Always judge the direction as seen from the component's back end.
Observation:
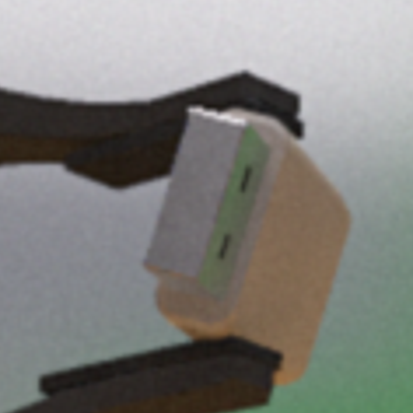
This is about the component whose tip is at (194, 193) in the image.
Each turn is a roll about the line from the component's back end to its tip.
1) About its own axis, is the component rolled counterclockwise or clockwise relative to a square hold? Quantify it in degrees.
counterclockwise, 14°
